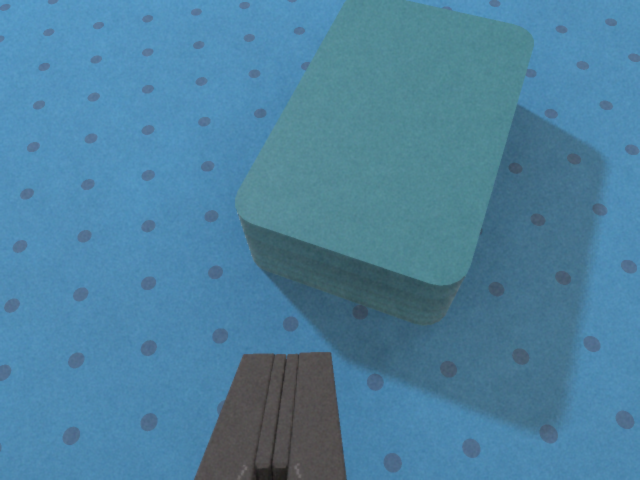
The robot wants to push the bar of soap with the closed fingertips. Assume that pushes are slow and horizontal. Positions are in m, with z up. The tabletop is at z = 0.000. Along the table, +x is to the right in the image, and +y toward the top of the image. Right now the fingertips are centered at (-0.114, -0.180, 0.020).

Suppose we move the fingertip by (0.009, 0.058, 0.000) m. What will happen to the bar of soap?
It slides, and turns clockwise by about 10° (seen from above).
